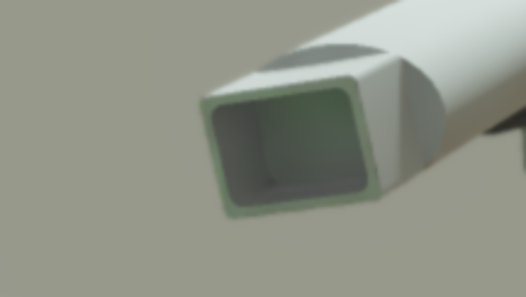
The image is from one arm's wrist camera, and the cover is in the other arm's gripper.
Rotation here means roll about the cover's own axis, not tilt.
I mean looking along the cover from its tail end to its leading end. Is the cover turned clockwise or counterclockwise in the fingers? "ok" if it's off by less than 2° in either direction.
clockwise

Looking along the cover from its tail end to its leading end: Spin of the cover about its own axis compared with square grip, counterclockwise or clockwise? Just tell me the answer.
clockwise

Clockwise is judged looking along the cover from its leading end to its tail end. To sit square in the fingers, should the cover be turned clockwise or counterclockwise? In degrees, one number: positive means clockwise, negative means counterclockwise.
9
